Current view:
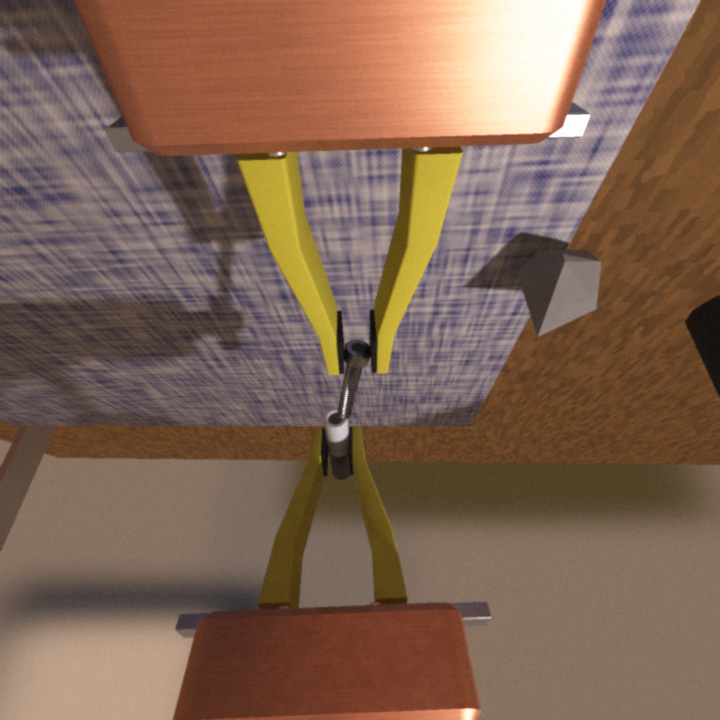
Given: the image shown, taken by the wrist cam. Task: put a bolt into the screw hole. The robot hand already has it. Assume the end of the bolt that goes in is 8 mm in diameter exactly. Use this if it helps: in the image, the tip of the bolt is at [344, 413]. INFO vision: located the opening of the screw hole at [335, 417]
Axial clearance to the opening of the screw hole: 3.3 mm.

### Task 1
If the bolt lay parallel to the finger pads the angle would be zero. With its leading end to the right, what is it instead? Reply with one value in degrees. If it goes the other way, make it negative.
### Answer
-10
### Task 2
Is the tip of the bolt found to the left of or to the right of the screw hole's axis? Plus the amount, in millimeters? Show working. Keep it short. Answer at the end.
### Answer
Leading end at [344, 413], screw hole at [335, 417]
Gap along the axis ≈ 3.3 mm
Pushed straight in, it lands at [344, 416]
Its miss has a component of 9.3 px to the right
Scale that way ≈ 1.79 px/mm
Offset = 9.3 / 1.79 = 5.2 mm
Answer: Right, 5.2 mm
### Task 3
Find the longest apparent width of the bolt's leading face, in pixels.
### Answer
14 px
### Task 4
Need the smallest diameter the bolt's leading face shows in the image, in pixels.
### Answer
11 px
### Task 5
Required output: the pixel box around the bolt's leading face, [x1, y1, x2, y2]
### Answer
[337, 407, 351, 419]
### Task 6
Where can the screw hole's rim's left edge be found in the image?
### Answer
[327, 418]
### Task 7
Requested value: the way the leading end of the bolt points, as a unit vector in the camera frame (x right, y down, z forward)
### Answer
[-0.15, 0.68, 0.72]
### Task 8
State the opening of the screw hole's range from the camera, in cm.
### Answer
21.1 cm
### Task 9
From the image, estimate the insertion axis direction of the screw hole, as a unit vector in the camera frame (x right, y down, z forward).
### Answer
[0.02, 0.68, 0.74]
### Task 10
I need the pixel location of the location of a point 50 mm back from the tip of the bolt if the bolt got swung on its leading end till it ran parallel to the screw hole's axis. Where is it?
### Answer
[338, 350]
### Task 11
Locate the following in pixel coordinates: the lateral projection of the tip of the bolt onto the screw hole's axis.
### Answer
[334, 414]
